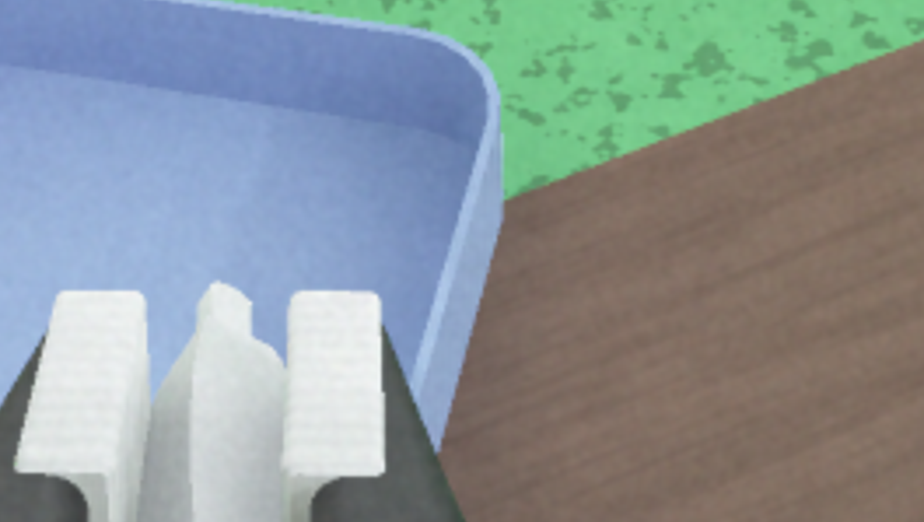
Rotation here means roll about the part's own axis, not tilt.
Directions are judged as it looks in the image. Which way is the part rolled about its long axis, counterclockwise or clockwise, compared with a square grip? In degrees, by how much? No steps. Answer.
clockwise, 31 deg
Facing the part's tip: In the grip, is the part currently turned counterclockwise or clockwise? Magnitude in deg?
counterclockwise, 31 deg
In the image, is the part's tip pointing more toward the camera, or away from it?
away
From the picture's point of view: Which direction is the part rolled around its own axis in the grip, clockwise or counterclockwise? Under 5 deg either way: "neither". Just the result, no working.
clockwise
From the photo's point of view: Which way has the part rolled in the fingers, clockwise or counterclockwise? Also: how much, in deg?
clockwise, 31 deg
